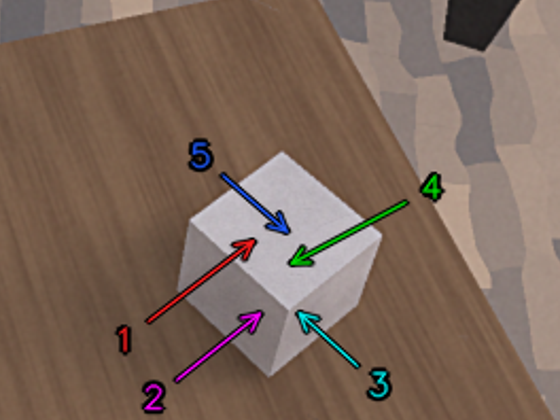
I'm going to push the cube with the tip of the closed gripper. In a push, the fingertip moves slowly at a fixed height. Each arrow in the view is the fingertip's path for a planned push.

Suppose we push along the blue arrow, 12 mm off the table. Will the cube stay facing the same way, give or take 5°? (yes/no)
no
